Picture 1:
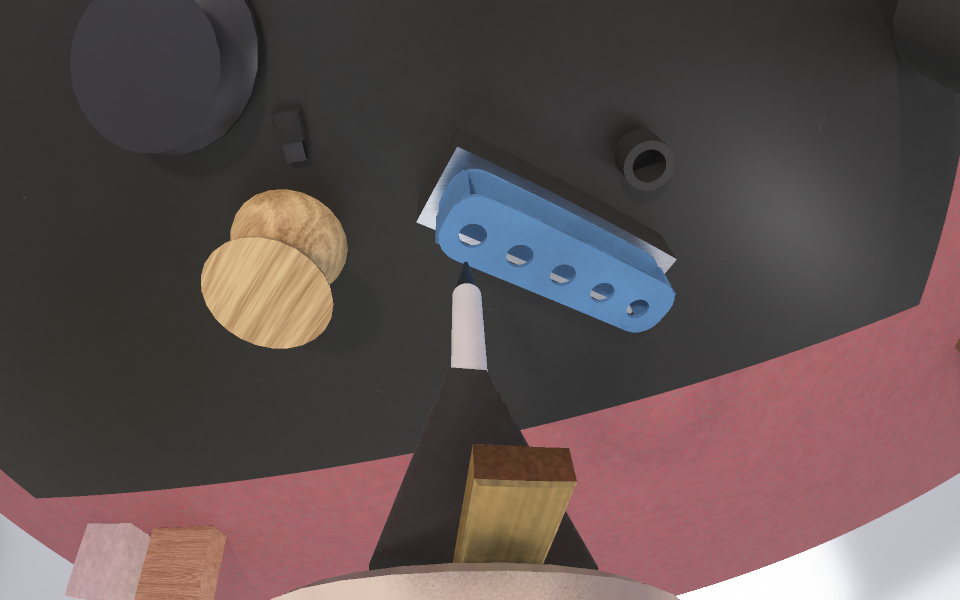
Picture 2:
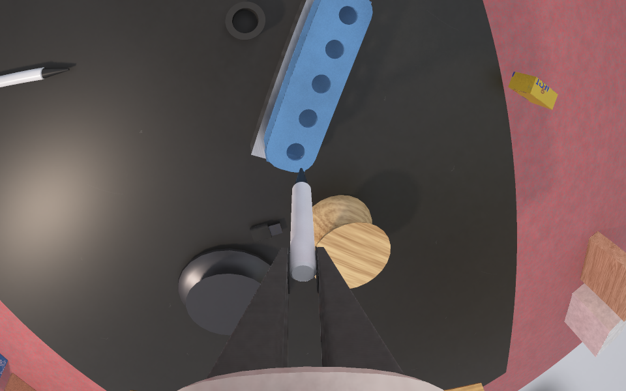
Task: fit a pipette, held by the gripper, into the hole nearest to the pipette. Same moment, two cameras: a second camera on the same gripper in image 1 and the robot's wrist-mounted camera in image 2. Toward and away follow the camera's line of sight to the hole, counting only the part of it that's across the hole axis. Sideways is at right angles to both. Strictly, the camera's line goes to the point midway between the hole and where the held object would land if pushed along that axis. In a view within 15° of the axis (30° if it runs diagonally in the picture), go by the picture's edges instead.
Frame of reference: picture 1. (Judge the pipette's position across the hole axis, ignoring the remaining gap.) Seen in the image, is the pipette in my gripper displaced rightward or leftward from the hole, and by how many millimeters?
Leftward, 4.2 mm
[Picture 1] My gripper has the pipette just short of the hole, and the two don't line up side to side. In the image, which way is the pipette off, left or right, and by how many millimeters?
Left, 4.2 mm
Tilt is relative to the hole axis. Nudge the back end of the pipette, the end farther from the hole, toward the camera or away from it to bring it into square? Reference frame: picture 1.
Away from it
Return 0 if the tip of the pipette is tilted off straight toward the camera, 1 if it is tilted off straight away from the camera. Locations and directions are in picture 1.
1
